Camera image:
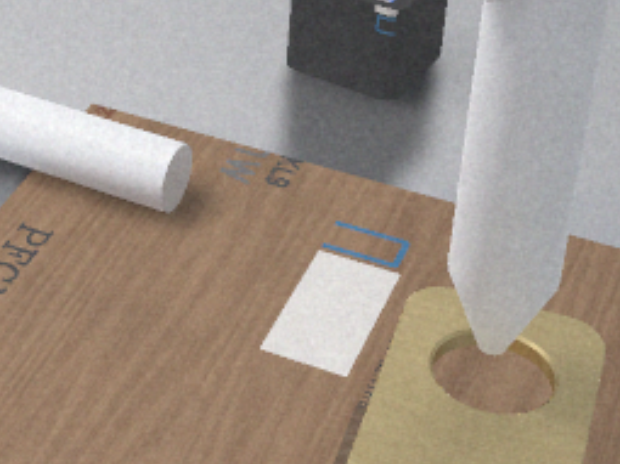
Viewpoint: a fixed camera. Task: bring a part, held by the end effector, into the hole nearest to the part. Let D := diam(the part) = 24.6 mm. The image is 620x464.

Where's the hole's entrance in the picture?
(493, 369)

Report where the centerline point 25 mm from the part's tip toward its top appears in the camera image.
(505, 261)

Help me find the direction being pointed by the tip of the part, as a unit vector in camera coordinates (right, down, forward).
[0.02, 0.87, 0.50]

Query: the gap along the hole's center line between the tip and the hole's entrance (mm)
8

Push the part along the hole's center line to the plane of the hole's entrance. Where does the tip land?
(487, 372)

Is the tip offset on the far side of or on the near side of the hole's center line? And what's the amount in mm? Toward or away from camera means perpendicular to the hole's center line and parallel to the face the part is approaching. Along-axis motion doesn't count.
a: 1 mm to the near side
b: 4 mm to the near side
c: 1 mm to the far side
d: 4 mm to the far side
a

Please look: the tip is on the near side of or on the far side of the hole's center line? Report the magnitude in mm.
1 mm to the near side

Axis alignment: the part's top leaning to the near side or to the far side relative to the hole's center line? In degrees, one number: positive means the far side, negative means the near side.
0

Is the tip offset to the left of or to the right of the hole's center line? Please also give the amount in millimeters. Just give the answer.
1 mm left

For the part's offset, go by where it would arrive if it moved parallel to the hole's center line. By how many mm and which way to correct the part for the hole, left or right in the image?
1 mm right

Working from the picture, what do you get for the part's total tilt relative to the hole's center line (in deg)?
0
